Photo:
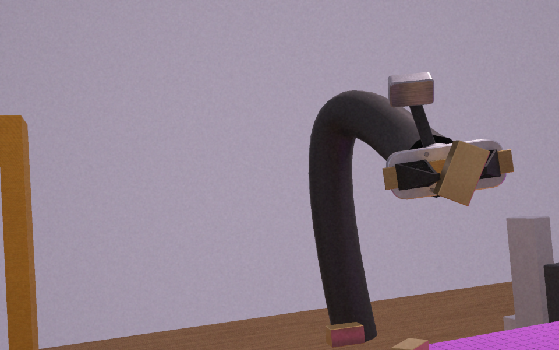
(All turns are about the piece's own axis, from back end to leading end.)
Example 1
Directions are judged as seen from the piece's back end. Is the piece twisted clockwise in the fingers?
No
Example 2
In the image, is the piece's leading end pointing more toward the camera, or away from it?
Toward
